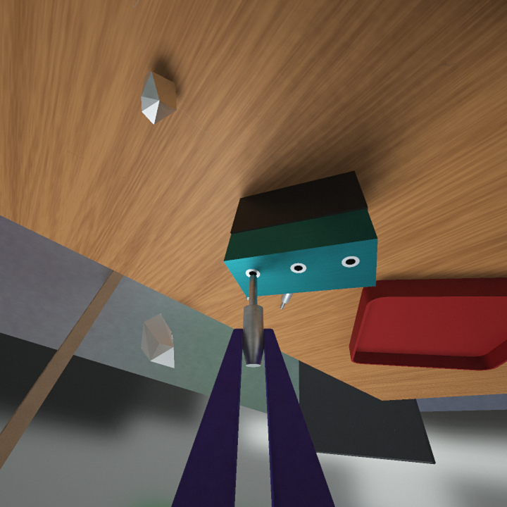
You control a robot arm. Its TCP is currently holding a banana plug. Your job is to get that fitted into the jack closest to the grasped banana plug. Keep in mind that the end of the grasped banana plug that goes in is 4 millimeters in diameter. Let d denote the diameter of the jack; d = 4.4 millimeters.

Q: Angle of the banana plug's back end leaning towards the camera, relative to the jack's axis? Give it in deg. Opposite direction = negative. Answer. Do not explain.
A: -4.8

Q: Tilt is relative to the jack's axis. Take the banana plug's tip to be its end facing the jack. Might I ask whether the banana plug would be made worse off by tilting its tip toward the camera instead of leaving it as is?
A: Yes

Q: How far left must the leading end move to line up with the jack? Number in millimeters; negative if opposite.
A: 0

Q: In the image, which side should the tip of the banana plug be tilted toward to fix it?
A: Right

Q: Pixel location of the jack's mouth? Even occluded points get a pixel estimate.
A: (252, 273)

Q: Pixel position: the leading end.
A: (253, 276)

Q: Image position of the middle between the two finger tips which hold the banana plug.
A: (253, 333)

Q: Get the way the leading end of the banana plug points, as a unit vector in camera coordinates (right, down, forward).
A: [0.00, -0.80, 0.61]

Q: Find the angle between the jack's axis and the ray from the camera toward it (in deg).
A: 52.7°

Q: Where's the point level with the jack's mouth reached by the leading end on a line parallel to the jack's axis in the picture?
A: (253, 273)

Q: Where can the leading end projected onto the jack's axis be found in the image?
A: (252, 276)
